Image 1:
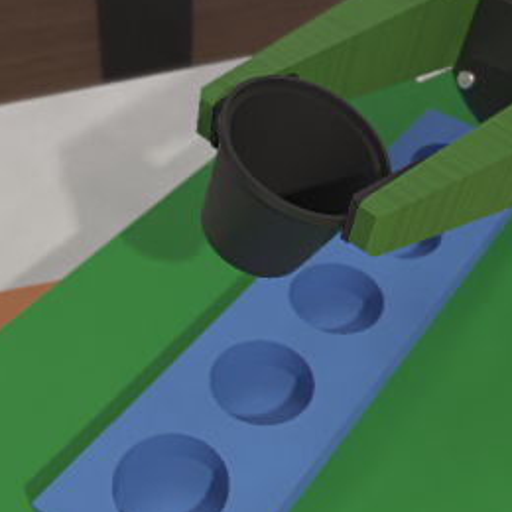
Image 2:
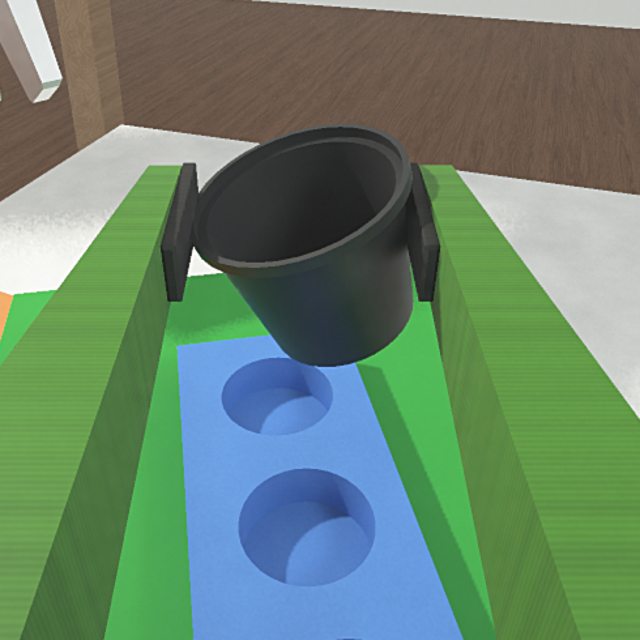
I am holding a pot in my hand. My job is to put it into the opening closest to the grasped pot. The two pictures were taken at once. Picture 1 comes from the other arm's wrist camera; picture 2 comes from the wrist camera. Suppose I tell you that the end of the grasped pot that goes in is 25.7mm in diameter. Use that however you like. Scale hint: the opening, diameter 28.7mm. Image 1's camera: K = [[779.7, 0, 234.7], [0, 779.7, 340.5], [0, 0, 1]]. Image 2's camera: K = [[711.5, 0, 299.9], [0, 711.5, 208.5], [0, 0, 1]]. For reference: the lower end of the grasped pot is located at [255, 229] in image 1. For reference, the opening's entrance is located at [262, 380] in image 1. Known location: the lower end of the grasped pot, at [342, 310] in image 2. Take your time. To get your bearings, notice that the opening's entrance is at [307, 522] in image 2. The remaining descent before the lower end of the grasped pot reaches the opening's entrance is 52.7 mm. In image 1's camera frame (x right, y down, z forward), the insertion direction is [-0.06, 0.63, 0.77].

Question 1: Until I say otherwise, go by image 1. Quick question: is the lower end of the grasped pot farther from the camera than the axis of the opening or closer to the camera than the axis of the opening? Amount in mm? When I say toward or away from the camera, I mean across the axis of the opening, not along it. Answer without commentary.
2.0 mm farther
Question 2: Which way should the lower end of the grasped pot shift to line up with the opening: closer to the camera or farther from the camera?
closer
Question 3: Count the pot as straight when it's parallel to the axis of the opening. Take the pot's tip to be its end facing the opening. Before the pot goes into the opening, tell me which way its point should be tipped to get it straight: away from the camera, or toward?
Toward
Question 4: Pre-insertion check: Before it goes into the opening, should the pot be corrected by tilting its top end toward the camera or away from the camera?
Its top end should be tilted 5.6° away from the camera.
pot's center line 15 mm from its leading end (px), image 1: [283, 185]
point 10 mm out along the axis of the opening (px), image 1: [265, 358]
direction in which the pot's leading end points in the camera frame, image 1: [-0.36, 0.48, 0.80]
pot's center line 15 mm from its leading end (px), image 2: [318, 247]
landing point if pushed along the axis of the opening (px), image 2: [335, 512]
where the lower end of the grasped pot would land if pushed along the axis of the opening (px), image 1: [240, 372]
